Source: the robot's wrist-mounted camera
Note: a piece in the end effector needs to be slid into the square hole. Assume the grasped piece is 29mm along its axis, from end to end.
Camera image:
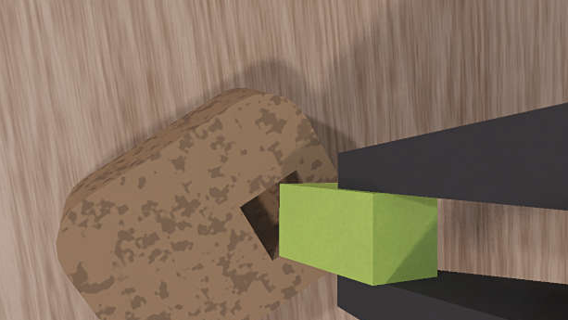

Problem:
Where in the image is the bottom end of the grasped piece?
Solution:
(308,218)
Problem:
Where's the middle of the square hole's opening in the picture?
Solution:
(284,215)
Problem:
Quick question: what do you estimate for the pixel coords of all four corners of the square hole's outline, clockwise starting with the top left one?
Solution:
(239,207), (296,169), (327,223), (272,261)
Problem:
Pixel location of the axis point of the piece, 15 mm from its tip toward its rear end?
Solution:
(353,226)
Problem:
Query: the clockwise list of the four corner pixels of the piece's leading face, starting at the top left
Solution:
(279,183), (336,182), (335,250), (279,255)
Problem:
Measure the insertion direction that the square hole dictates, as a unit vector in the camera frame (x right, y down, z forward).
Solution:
[-0.24, -0.15, 0.96]
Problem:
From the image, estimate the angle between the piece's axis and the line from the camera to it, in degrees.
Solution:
37°
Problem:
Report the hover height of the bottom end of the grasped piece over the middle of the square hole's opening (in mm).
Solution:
8.6 mm
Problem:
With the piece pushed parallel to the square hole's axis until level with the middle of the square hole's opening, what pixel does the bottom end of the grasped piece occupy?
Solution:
(295,207)
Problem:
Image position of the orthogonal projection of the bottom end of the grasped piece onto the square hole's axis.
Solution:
(297,227)
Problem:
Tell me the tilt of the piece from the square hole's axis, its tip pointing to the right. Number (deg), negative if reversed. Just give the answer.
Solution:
-14
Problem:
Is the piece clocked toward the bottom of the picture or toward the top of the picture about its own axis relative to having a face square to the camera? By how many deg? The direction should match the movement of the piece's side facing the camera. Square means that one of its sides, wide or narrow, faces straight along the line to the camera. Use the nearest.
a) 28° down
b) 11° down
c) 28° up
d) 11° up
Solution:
b
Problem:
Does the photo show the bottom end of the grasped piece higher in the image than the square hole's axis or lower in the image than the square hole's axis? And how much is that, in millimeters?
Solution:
higher, 1.9 mm
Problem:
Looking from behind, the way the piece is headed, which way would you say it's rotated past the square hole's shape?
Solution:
Clockwise.
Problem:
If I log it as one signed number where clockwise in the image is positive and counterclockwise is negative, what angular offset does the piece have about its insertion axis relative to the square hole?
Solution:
35°
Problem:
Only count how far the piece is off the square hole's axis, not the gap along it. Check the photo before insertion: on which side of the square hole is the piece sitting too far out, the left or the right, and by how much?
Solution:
The right, 2.7 mm
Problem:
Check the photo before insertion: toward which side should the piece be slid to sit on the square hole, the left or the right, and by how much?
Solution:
The left, 2.7 mm
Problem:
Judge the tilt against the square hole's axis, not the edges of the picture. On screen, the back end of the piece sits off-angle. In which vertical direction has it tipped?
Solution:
Up
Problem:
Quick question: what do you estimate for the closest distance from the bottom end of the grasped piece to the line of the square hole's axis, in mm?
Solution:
3.3 mm
